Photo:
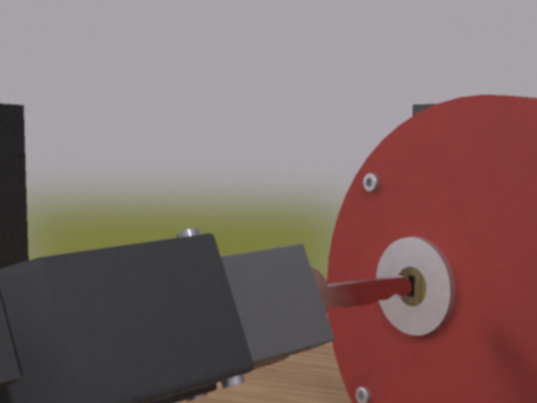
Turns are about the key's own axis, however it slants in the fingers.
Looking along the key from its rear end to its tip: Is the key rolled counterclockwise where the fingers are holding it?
No
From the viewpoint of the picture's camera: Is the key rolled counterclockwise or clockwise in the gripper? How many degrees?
Clockwise, 26°
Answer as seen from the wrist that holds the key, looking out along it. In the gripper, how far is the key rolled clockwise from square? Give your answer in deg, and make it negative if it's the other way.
26
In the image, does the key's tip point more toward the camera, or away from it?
Away
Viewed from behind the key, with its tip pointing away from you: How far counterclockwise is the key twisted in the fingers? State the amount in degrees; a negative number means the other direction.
-26
